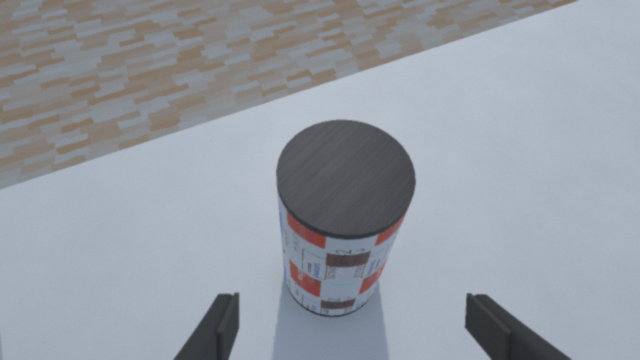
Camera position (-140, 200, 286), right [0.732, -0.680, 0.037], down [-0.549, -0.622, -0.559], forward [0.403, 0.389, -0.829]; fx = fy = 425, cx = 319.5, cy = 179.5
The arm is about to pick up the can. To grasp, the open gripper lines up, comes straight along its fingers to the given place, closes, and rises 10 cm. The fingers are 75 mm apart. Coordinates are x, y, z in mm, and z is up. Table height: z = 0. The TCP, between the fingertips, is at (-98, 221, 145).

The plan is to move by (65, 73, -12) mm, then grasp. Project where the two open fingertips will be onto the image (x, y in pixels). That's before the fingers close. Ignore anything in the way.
(260, 114) and (414, 117)

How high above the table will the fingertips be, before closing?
133 mm

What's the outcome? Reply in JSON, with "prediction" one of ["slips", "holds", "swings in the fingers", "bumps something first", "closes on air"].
{"prediction": "closes on air"}
